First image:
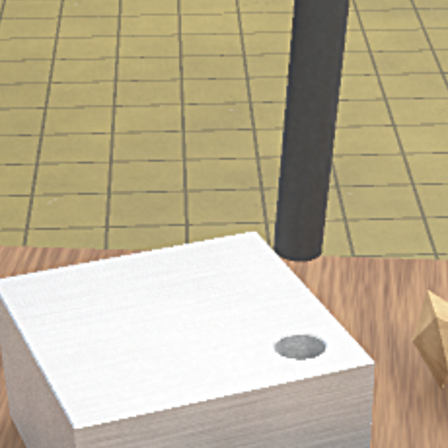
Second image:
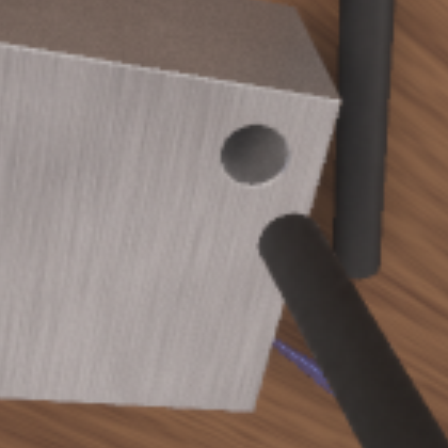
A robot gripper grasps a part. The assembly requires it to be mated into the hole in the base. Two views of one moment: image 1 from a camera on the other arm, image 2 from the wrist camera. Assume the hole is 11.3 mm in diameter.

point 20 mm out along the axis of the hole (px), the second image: [278, 220]
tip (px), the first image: [297, 249]
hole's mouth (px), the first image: [299, 345]

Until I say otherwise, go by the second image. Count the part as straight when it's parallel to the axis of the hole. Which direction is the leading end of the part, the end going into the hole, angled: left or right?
left

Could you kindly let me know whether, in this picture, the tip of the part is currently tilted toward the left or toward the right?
The tip is tilted toward the left.
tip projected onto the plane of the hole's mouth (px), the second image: [260, 165]
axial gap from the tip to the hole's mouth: 24 mm
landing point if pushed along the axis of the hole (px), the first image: [296, 349]

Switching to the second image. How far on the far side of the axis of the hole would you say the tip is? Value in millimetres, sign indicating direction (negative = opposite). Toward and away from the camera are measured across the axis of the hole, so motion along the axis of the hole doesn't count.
2
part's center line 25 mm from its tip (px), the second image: [340, 330]
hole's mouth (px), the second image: [254, 156]
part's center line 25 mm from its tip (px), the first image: [308, 134]
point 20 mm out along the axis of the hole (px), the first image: [301, 262]
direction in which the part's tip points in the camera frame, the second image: [-0.39, -0.61, 0.69]
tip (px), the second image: [290, 242]
